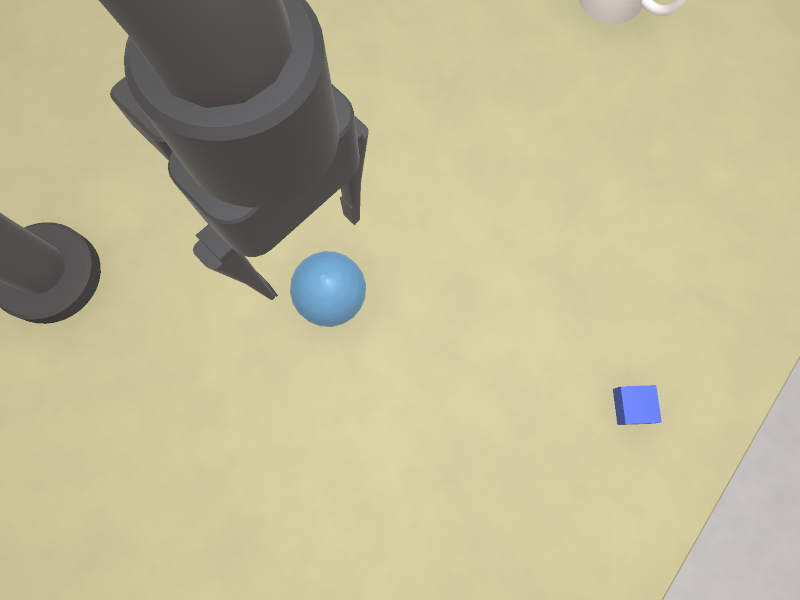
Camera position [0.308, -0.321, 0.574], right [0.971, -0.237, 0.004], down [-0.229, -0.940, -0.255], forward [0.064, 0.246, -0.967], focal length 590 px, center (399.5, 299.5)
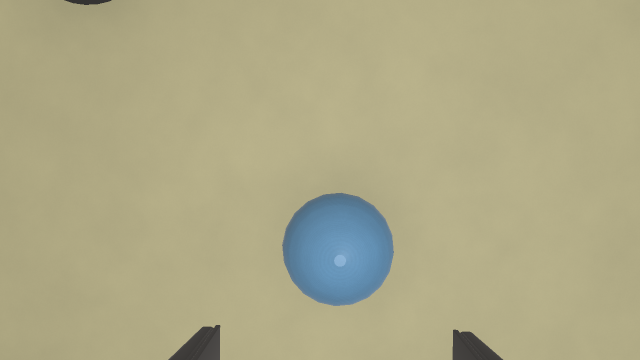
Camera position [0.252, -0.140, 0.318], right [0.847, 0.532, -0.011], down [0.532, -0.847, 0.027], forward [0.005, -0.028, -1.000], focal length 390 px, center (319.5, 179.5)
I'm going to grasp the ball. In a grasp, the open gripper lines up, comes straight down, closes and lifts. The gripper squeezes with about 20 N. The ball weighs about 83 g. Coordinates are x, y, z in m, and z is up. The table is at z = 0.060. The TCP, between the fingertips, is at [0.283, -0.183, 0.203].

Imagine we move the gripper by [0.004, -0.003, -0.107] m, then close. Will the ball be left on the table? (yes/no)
no

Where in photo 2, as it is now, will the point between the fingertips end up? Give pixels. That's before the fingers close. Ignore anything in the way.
[333, 270]
